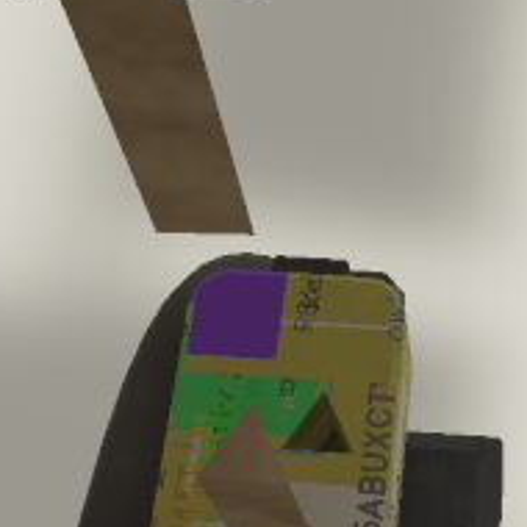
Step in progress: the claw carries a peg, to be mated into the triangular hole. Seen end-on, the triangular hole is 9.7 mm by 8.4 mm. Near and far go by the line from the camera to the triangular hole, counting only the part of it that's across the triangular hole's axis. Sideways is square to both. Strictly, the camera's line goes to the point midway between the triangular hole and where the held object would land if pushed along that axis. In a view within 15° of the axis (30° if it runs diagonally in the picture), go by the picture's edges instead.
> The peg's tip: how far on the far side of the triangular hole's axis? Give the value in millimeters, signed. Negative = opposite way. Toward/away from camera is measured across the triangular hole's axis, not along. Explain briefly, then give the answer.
Tip at (208, 208), triangular hole at (319, 430)
Gap along the axis ≈ 68.0 mm
Pushed straight in, it lands at (292, 425)
Its miss has a component of 14.6 px away from the camera
Scale that way ≈ 7.23 px/mm
Offset = 14.6 / 7.23 = 2.0 mm
Final answer: 2.0
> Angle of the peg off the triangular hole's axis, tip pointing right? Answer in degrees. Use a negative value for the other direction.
-1
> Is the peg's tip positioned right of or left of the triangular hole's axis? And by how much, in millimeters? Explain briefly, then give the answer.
Tip at (208, 208), triangular hole at (319, 430)
Gap along the axis ≈ 68.0 mm
Pushed straight in, it lands at (292, 425)
Its miss has a component of 24.1 px left
Scale that way ≈ 7.69 px/mm
Offset = 24.1 / 7.69 = 3.1 mm
Final answer: Left, 3.1 mm
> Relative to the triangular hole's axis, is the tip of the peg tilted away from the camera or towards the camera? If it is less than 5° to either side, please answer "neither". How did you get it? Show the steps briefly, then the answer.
Tip at (208, 208)
30 mm back along its center line: (149, 31)
If it were straight, that would be at (145, 42)
The difference has a component of 8.9 px away from the camera
At about 10.98 px/mm, that's 8.9 / 10.98 = 0.8 mm
Its back end leans asin(0.8 / 30) = 2° that way, so its tip points towards the camera
Final answer: neither
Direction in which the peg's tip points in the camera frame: [-0.02, 0.49, 0.87]
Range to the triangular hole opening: 21.0 cm
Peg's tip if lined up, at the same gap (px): (247, 215)
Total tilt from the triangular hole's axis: 2°
